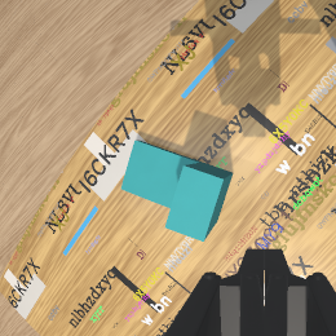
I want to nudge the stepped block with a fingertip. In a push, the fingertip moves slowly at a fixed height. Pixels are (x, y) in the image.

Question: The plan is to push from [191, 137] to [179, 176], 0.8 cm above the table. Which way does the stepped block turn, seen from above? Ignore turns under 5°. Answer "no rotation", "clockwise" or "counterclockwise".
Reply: counterclockwise

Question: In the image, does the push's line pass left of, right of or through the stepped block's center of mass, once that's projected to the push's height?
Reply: Left of it

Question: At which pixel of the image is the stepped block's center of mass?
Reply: [189, 190]
